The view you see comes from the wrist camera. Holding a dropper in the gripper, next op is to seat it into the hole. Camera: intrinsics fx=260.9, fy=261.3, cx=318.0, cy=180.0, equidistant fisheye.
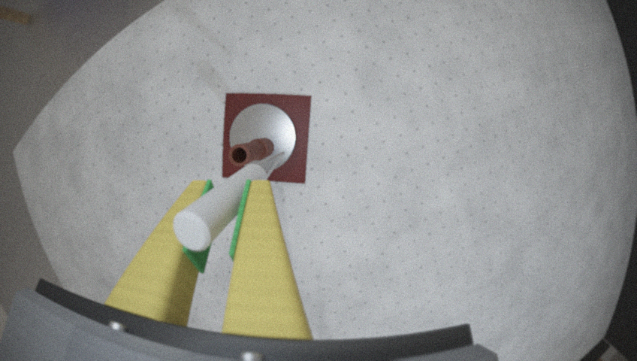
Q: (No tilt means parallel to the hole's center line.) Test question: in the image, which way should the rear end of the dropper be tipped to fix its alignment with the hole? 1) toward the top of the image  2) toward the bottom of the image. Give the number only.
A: 1

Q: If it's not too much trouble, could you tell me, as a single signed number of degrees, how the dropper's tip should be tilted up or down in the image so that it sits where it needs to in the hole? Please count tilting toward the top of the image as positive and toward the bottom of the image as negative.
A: -7°

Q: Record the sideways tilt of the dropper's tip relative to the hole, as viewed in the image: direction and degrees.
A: Right, 7°

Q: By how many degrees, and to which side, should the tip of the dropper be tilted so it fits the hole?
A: 7° to the left

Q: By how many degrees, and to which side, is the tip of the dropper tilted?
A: 7° to the right

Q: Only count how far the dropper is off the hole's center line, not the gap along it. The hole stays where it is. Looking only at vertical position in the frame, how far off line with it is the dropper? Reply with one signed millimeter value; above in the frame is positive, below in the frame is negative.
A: +1.6 mm

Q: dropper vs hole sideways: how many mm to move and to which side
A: 30.0 mm, left
